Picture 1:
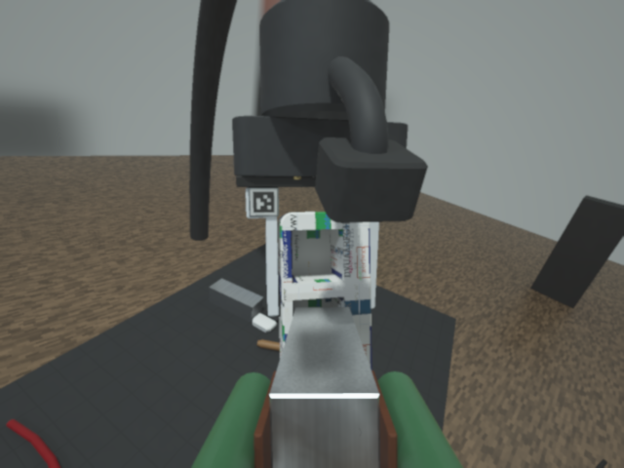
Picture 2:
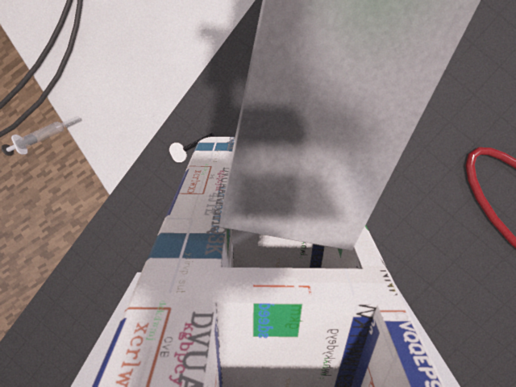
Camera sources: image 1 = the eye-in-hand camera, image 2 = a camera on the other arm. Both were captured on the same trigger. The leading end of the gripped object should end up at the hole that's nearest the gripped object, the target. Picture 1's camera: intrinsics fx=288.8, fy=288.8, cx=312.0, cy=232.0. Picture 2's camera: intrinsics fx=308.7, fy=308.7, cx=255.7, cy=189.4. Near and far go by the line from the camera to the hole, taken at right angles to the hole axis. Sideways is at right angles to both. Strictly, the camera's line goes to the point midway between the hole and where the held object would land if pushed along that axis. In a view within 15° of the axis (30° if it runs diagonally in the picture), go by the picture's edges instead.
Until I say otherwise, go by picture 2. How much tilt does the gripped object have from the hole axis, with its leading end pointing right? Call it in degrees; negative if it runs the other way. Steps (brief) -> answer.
Leading end at [281, 202]
30 mm back along its center line: [318, 90]
If it were straight, that would be at [289, 86]
The difference has a component of 28.8 px right
At about 4.66 px/mm, that's 28.8 / 4.66 = 6.2 mm
Its tail end leans asin(6.2 / 30) = 12° that way, so its leading end points left
=> -12
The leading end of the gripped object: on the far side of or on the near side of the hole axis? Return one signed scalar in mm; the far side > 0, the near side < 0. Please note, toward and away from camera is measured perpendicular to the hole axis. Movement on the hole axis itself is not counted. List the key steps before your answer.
Picture 2: leading end at [281, 202], hole at [286, 224]
Picture 1: leading end at [322, 333], hole at [319, 324]
Let g be the gap along the axis, d the offset away from picture 2's camera, and s the offset to the right in picture 2
s ≈ -1.5 mm
In picture 2 it looks 5.7 mm out along the axis: 0.8 g + 0.6 d + 0.01 s = 5.7
In picture 1 it looks -0.8 mm across the axis (right is positive): -0.58 d - 0.81 s = -0.8
Solving: g = 4.5 mm, d = 3.5 mm
=> 3.5
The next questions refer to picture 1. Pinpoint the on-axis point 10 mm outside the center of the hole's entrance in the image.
[322, 330]
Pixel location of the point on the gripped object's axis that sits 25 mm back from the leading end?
[323, 352]
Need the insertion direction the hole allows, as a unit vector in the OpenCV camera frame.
[-0.18, -0.03, 0.98]
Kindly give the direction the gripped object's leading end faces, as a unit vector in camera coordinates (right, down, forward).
[0.03, -0.03, 1.00]
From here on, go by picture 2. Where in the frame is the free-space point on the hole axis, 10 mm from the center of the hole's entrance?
[288, 192]
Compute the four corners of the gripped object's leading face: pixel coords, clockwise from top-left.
[231, 166], [324, 185], [348, 250], [221, 227]
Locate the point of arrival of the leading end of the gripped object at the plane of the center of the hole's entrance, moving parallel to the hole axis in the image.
[281, 216]
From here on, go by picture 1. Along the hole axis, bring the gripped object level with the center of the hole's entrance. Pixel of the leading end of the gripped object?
[321, 330]
